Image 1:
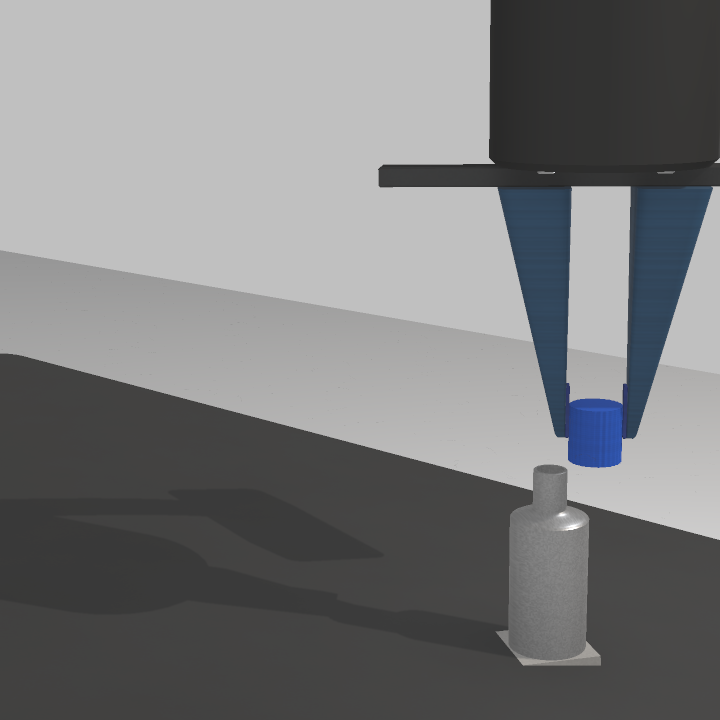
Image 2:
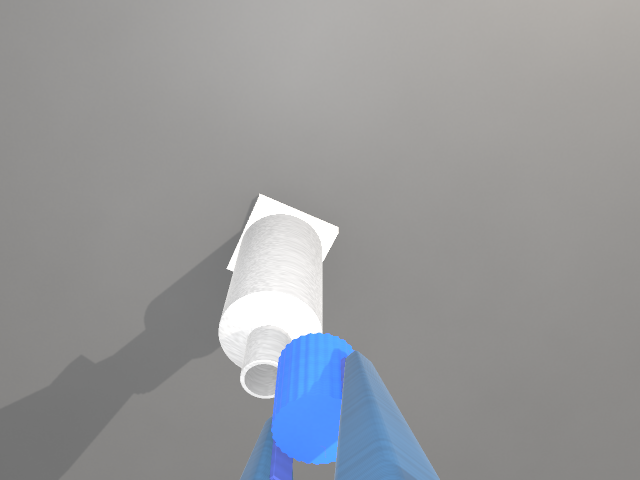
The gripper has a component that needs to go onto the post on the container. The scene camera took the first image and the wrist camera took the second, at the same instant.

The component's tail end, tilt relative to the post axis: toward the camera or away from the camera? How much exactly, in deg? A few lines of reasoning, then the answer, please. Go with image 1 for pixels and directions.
If it were straight, the component would be seen about 73° from end-on
It's seen about 73° from end-on
Its tail end leans 73 - 73 = 0°
Final answer: 0 deg

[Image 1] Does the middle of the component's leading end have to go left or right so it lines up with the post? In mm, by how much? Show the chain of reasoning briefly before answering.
Leading end at [594, 459], post at [550, 469]
Gap along the axis ≈ 4.3 mm
Pushed straight on, it lands at [594, 473]
Its miss has a component of 43.8 px right
Scale that way ≈ 3.21 px/mm
Offset = 43.8 / 3.21 = 13.6 mm
Final answer: Left, 13.6 mm

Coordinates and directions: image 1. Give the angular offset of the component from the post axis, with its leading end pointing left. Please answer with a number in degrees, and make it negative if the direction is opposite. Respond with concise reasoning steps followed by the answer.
Leading end at [594, 459]
10 mm back along its center line: [595, 429]
If it were straight, that would be at [595, 429]
The difference has a component of 0.0 px right
At about 3.26 px/mm, that's 0.0 / 3.26 = 0.0 mm
Its tail end leans asin(0.0 / 10) = 0° that way
Final answer: 0

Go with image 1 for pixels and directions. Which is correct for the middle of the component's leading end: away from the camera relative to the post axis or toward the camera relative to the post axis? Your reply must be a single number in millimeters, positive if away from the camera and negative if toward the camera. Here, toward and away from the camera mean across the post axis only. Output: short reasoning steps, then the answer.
Image 1: leading end at [594, 459], post at [550, 469]
Image 2: leading end at [318, 365], post at [264, 380]
Let g be the gap along the axis, d the offset away from image 1's camera, and s the offset to the right in image 1
s ≈ 13.7 mm
In image 1 it looks 3.3 mm out along the axis: 0.96 g + 0.3 d - 0.01 s = 3.3
In image 2 it looks 10.5 mm across the axis (right is positive): -0.77 d + 0.64 s = 10.5
Solving: g = 4.3 mm, d = -2.2 mm
Final answer: -2.2

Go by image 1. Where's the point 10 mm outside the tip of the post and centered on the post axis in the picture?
[551, 438]

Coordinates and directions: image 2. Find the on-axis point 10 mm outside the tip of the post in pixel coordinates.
[260, 413]

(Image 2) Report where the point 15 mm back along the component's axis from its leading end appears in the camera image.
[318, 419]

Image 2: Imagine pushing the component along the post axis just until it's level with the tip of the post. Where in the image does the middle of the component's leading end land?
[318, 352]
